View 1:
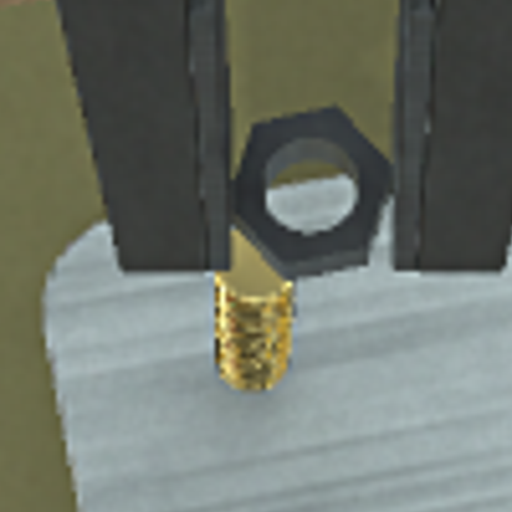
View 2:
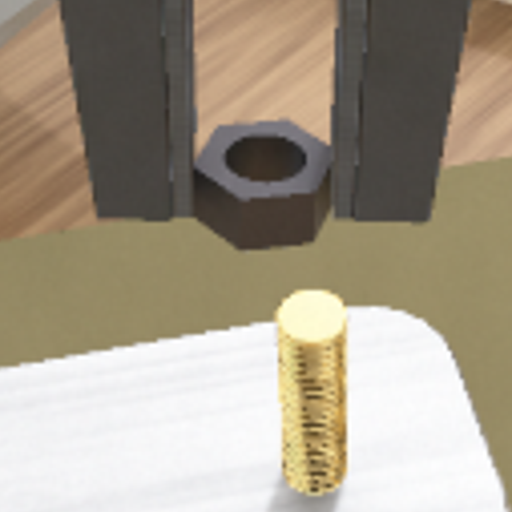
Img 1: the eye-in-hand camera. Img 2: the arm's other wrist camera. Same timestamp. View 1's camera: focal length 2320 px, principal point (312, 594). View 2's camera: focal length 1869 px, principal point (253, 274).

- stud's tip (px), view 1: (255, 262)
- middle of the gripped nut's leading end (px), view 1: (311, 206)
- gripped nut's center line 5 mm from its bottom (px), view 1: (310, 185)
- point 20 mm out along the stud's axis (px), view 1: (258, 143)
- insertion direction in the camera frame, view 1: [-0.03, 0.24, 0.97]
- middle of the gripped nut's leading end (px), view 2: (263, 212)
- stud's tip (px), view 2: (312, 314)
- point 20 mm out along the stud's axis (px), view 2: (309, 131)
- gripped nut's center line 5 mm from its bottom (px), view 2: (265, 159)
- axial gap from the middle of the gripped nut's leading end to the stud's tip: 11.3 mm
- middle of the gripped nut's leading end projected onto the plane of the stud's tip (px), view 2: (267, 311)
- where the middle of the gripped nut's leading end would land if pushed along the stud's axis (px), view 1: (306, 269)
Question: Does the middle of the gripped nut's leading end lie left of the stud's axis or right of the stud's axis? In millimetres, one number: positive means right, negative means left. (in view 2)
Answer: -3.6
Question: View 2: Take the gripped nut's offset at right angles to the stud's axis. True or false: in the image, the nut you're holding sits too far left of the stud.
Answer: True
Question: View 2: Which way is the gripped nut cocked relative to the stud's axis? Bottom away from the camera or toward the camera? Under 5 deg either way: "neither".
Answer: toward
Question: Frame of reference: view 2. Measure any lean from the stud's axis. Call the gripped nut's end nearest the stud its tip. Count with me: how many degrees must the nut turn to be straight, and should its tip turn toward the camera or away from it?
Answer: 8 degrees, away from the camera.
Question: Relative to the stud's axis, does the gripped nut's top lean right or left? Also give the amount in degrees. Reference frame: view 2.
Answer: 3 deg right
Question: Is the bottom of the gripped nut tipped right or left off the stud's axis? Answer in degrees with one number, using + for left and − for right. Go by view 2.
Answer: 3
